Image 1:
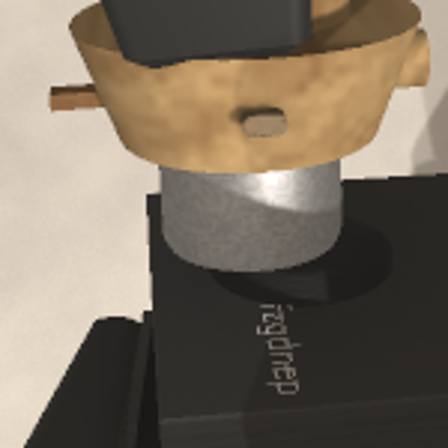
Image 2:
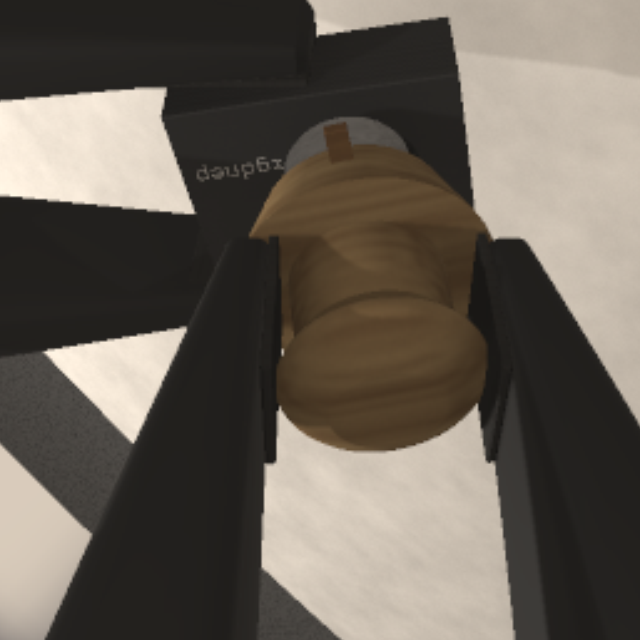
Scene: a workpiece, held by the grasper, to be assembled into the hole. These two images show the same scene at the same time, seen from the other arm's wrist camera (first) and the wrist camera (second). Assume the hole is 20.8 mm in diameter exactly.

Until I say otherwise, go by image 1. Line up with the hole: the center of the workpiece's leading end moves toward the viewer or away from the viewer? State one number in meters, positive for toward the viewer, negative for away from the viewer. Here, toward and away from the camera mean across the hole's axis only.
-0.0012
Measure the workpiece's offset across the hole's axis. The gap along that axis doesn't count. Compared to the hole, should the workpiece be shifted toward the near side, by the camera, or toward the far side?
Toward the far side, 1.2 mm.
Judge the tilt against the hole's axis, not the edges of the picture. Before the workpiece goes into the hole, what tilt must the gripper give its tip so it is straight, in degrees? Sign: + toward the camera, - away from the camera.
-5°
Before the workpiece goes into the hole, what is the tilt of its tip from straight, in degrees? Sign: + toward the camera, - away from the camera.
+5°
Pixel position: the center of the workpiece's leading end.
[252, 235]
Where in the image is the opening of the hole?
[300, 255]
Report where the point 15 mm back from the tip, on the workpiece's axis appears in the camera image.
[247, 101]
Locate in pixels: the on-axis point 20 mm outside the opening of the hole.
[298, 86]
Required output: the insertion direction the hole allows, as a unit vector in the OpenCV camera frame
[0.01, 0.84, 0.54]
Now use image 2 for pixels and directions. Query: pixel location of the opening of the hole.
[356, 175]
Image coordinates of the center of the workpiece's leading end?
[347, 164]
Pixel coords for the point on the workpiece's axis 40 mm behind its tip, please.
[382, 370]
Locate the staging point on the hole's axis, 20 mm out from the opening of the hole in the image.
[359, 266]
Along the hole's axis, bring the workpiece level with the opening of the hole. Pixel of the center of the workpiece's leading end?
[346, 150]
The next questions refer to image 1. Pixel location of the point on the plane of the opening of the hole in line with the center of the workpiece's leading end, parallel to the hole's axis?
[253, 262]
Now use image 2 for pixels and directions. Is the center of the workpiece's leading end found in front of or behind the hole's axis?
in front
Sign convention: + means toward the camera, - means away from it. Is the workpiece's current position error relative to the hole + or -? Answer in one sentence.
The error is +.
